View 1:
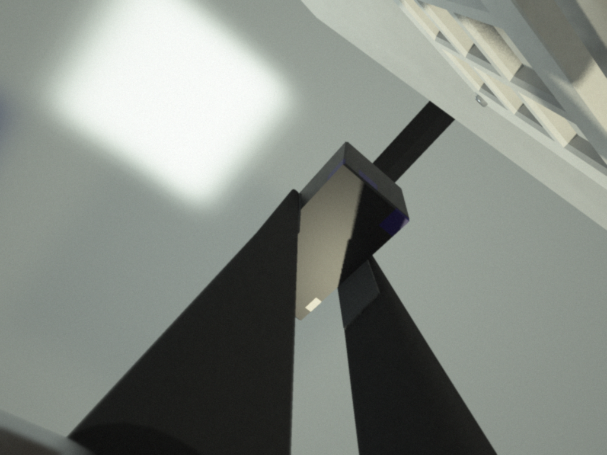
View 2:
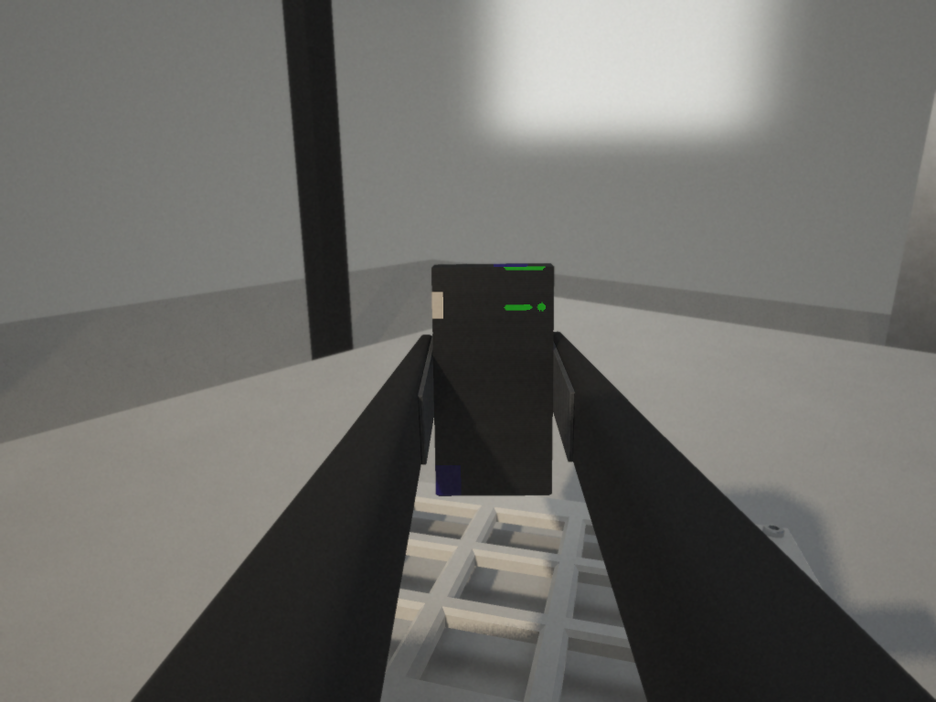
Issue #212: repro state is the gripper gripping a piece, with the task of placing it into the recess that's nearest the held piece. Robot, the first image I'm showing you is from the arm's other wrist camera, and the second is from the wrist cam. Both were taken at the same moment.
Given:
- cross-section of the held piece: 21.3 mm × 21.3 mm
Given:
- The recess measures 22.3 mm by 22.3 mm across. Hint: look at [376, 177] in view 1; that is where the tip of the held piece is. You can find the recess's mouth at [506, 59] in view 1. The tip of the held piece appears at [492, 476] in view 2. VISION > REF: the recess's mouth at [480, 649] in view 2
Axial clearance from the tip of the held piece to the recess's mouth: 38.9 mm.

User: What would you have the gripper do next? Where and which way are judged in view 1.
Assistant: Turn the piece 14 deg clockwise, as seen from its tail end. Move the piece 1.2 mm down in the image and 0.6 mm farther from the camera. Then slide it straight in.
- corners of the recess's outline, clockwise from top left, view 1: [458, 16], [503, 32], [560, 107], [509, 79]
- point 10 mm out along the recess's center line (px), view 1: [470, 94]
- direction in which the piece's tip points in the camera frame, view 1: [0.63, -0.66, -0.40]
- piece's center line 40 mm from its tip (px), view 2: [491, 276]
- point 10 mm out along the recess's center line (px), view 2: [481, 606]
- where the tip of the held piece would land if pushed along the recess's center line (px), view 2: [486, 650]
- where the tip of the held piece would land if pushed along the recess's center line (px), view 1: [503, 55]
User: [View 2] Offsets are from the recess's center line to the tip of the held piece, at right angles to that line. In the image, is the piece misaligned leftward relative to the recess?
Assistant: No
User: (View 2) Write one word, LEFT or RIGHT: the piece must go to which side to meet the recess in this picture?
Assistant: LEFT
